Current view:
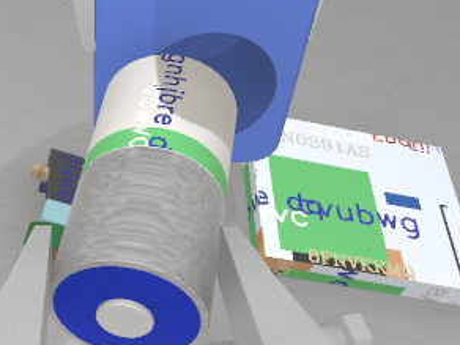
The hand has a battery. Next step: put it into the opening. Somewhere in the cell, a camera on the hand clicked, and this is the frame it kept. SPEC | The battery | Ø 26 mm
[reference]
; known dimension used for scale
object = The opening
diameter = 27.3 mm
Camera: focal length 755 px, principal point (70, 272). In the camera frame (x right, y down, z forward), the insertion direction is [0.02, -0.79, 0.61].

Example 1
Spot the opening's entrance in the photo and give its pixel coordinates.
(206, 91)

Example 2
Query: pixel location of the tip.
(169, 109)

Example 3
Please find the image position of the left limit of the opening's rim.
(138, 102)

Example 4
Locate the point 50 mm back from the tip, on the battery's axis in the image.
(125, 315)

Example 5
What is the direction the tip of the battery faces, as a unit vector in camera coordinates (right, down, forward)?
[0.22, -0.77, 0.60]

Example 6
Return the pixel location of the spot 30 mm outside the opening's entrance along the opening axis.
(221, 203)

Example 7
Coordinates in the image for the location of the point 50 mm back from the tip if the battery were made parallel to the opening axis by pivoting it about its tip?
(189, 322)

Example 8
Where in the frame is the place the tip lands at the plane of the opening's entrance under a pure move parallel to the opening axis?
(168, 94)

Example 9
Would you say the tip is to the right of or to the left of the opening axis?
Left

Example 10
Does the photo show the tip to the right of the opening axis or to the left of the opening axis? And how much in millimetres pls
Left, 7.5 mm

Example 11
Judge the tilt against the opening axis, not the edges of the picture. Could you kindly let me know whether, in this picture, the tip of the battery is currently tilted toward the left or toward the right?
The tip is tilted toward the right.

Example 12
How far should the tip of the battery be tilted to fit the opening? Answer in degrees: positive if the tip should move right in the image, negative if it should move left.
-11°

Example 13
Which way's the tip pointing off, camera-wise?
Away from the camera.
